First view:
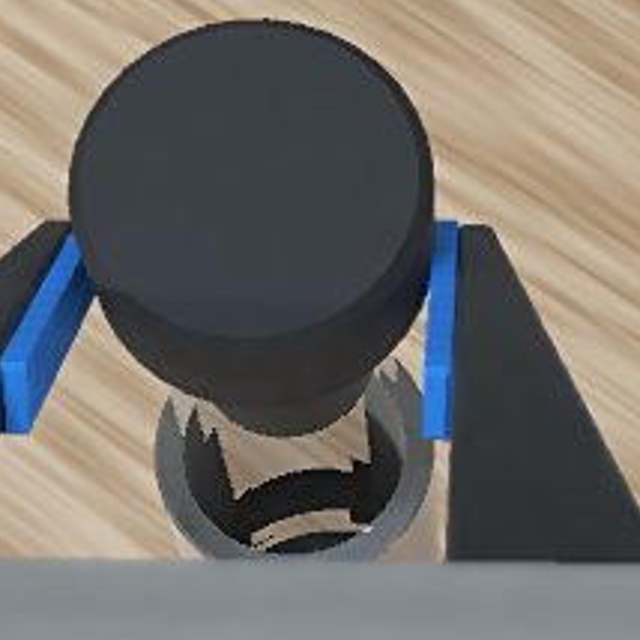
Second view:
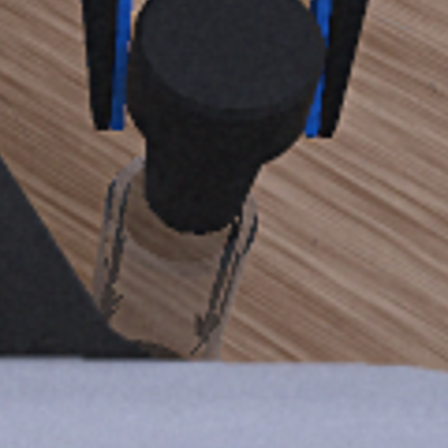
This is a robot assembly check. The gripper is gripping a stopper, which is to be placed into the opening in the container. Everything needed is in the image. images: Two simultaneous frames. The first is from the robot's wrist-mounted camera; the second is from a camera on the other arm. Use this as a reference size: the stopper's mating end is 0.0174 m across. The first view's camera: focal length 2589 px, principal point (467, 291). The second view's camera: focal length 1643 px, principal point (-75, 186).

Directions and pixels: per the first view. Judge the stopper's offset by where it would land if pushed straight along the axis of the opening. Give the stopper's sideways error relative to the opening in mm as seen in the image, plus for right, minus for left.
+0.7 mm

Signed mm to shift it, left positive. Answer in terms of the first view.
0.7 mm

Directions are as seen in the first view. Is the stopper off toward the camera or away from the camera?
away from the camera

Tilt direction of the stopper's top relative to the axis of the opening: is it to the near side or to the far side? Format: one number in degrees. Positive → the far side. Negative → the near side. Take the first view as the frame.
-2

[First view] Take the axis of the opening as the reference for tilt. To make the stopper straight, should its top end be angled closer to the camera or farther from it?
It should be angled farther from the camera.

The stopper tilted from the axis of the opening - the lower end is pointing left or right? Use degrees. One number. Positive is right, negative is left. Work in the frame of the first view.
+1

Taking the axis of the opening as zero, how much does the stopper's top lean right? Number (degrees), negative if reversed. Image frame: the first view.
-1
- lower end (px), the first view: (285, 351)
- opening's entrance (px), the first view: (294, 448)
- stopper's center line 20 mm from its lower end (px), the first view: (266, 259)
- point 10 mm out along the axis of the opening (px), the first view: (286, 406)
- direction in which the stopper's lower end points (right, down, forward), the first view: [0.00, 0.35, 0.94]
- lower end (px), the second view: (193, 193)
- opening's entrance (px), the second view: (181, 209)
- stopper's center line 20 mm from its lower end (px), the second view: (213, 109)
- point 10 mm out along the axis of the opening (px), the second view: (190, 174)
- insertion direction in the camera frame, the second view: [0.01, 0.53, 0.85]
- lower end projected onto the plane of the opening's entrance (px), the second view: (183, 233)
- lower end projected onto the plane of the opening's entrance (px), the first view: (294, 401)
